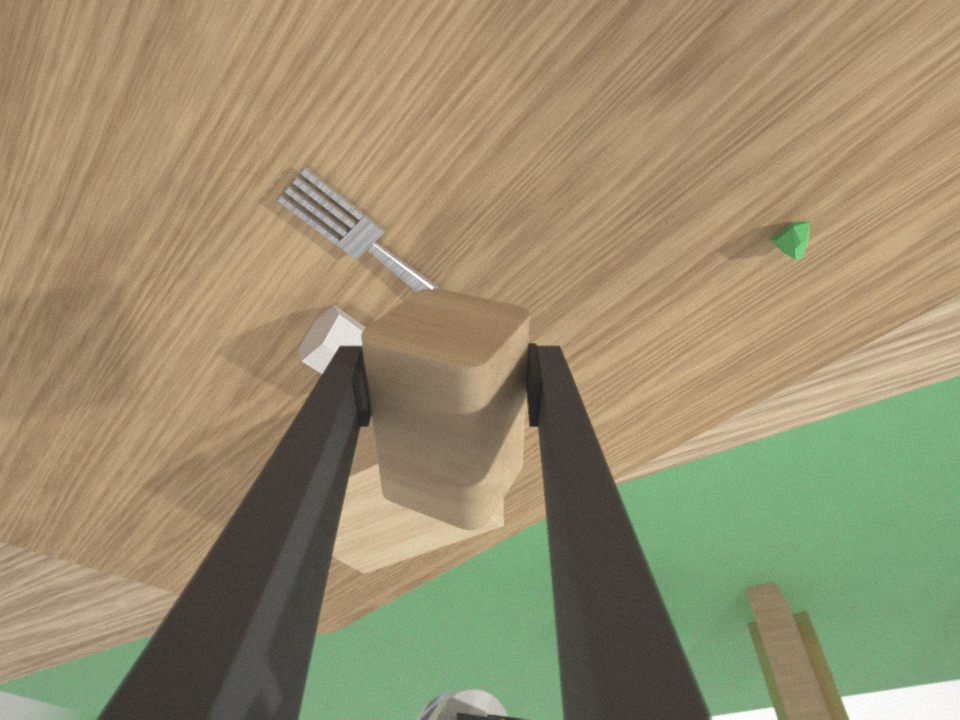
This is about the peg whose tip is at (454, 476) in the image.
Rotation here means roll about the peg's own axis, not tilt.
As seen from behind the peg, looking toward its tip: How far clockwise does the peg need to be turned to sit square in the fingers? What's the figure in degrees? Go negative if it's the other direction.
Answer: -26

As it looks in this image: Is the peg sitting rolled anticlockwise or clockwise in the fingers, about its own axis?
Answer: clockwise

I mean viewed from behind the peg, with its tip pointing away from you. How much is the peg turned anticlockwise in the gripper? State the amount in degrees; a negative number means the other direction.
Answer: -26
